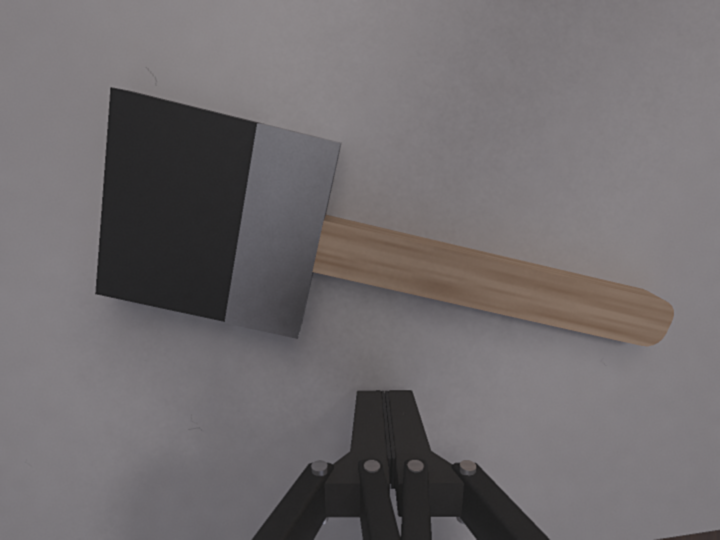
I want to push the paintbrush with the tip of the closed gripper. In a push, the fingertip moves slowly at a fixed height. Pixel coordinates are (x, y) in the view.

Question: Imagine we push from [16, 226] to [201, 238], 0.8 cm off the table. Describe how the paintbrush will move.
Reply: It slides along with almost no turn.
